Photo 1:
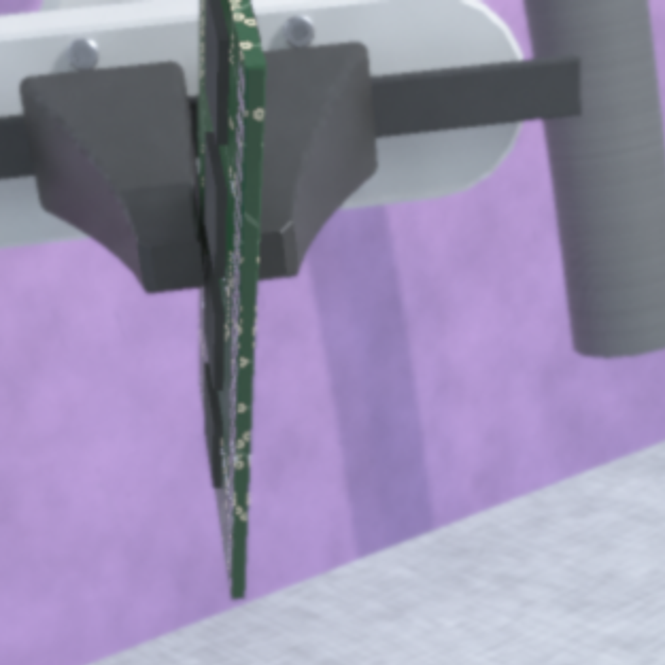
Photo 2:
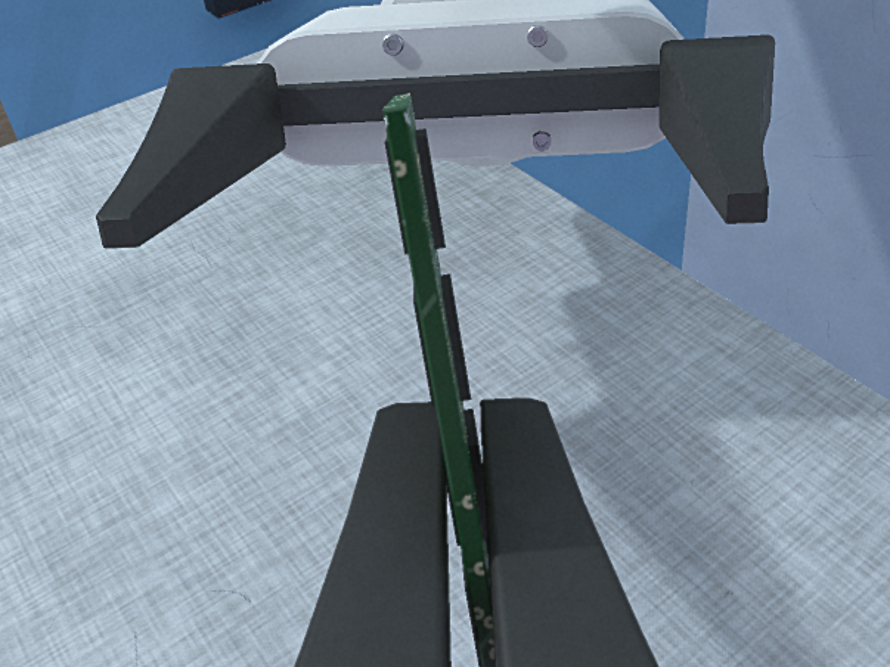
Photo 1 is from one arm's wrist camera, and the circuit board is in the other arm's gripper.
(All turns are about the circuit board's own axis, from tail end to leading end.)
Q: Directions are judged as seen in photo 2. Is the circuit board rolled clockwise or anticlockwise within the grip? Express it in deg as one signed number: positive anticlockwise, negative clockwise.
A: 7
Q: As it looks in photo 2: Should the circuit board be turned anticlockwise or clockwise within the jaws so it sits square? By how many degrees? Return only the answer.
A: 7 degrees clockwise
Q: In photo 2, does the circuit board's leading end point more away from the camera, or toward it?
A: Away
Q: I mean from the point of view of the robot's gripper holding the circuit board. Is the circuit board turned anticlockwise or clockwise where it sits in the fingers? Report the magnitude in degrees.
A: 7 degrees anticlockwise
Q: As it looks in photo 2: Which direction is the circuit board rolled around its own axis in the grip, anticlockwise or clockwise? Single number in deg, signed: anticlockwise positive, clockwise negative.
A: 7
